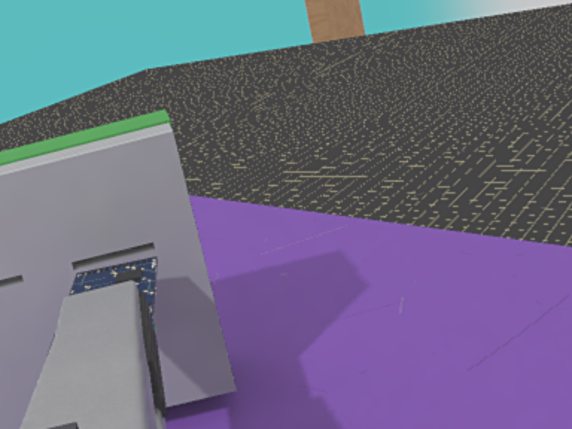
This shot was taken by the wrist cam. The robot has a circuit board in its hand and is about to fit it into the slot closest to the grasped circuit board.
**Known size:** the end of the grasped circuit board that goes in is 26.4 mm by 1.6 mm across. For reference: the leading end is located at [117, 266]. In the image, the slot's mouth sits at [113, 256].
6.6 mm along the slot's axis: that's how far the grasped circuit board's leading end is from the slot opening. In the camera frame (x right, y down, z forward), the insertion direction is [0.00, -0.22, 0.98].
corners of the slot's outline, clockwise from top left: [71, 262], [153, 242], [155, 250], [73, 270]
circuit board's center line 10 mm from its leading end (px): [114, 279]
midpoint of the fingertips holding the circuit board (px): [108, 324]
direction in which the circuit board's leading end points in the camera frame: [0.10, -0.24, 0.97]
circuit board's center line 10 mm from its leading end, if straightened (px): [117, 278]
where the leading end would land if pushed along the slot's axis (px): [116, 259]
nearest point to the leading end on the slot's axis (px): [113, 263]
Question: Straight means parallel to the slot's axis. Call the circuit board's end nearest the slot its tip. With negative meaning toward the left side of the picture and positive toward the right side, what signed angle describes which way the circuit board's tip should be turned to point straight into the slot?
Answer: -5.7°
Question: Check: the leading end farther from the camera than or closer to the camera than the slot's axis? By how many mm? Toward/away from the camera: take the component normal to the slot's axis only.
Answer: 1 mm farther
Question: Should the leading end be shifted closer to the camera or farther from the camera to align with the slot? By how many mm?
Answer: 1 mm closer
